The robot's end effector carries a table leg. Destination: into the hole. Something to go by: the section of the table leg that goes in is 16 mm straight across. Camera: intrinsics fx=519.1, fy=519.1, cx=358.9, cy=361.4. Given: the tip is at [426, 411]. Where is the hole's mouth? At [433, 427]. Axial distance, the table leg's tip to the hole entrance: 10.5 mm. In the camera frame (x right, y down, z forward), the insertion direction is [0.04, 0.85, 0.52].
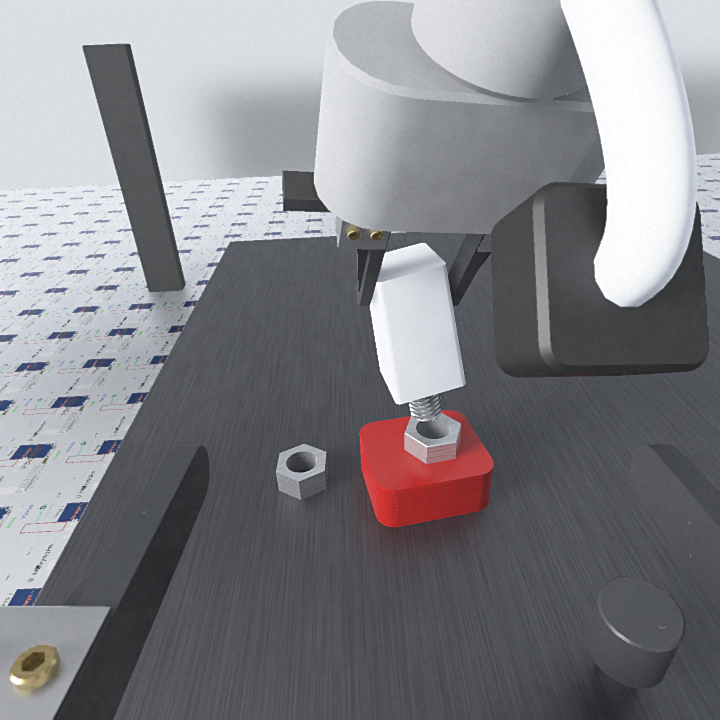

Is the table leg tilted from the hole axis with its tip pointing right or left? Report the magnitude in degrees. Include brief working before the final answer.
Tip at [426, 411]
50 mm back along its center line: [412, 324]
If it were straight, that would be at [429, 321]
The difference has a component of 17.0 px left
At about 2.26 px/mm, that's 17.0 / 2.26 = 7.5 mm
Its rear end leans asin(7.5 / 50) = 9° that way, so its tip points right
Answer: right, 9°
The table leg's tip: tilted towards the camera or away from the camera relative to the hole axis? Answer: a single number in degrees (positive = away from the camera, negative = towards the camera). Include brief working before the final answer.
Tip at [426, 411]
50 mm back along its center line: [412, 324]
If it were straight, that would be at [429, 321]
The difference has a component of 2.3 px towards the camera
At about 1.03 px/mm, that's 2.3 / 1.03 = 2.2 mm
Its rear end leans asin(2.2 / 50) = 3° that way, so its tip points away from the camera
Answer: 3
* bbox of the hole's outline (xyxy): [416, 417, 450, 438]
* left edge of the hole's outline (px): [416, 427]
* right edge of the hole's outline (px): [450, 428]
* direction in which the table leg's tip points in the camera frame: [0.20, 0.83, 0.53]
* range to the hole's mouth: 26.8 cm
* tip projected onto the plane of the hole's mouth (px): [426, 428]
